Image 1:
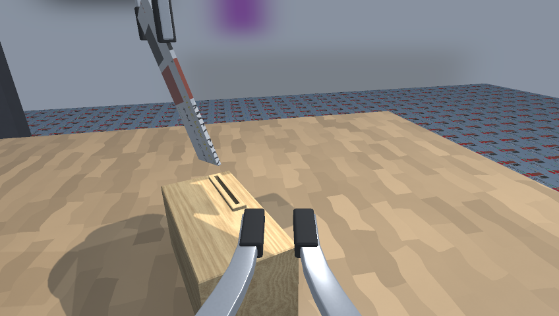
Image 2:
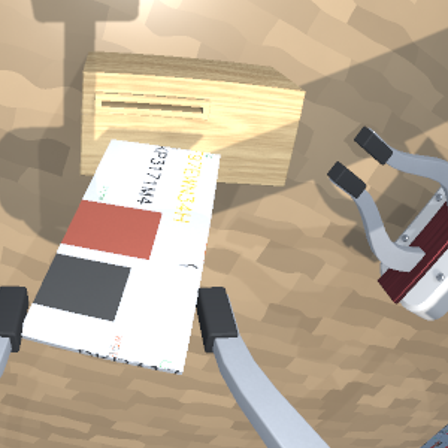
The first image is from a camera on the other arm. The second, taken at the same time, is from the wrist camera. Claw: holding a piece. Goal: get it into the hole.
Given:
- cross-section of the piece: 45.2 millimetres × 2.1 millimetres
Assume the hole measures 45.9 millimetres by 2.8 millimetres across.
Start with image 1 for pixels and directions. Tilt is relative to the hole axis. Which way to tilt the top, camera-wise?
Toward the camera.

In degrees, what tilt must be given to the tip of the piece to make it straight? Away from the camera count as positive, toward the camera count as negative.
+11°

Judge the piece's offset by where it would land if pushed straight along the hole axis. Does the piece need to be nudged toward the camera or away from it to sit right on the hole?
Away from it

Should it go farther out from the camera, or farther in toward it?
Farther out from the camera, 6.6 mm.

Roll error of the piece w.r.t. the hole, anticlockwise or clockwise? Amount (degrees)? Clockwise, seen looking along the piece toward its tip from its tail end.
Anticlockwise, 3°

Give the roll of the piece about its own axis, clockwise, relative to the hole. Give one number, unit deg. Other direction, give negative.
-3

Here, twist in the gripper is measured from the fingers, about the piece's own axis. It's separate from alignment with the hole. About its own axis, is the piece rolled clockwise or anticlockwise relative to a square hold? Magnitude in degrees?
Anticlockwise, 2°

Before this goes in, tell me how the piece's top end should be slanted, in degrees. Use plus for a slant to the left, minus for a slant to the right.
-16°

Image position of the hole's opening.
(225, 188)

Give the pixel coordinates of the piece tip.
(208, 161)

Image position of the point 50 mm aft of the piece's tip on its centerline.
(176, 84)

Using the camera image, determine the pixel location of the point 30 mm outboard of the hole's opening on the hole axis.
(221, 147)

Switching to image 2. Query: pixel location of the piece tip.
(165, 148)

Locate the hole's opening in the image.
(152, 106)

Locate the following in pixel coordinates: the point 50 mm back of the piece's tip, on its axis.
(137, 233)

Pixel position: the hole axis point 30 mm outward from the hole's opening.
(159, 130)

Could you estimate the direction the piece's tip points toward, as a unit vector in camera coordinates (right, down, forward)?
[0.26, -0.65, 0.71]

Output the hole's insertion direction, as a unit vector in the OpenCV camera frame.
[0.00, -0.51, 0.86]

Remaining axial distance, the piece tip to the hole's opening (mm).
23.6 mm

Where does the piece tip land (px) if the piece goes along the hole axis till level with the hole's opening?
(159, 128)

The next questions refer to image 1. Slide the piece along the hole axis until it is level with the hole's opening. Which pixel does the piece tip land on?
(212, 194)
